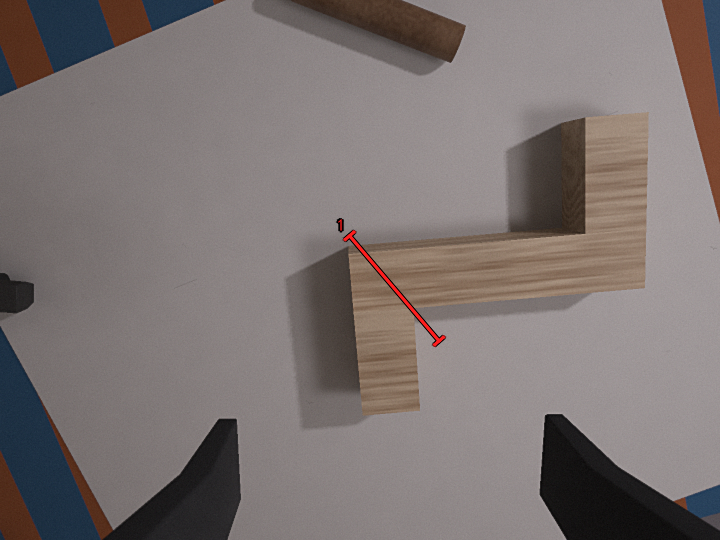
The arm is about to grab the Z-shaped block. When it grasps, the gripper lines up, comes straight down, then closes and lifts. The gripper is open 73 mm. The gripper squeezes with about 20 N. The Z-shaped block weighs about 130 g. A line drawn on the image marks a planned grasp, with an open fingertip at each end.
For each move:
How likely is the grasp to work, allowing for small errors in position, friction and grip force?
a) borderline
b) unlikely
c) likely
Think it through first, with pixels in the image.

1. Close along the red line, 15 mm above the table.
Open fingertips: [349, 235] and [439, 340]
Way in: clear.
The fingers overlap it by 13 mm from their tips.
Width at the pads: 59 mm
Once gripped, the pads press on it about 20° from head-on.
Weight: about 130 g
Center of mass: [490, 266], 54 mm horizontally from the middle of where it's gripped
The pads can hold that.
Answer: c
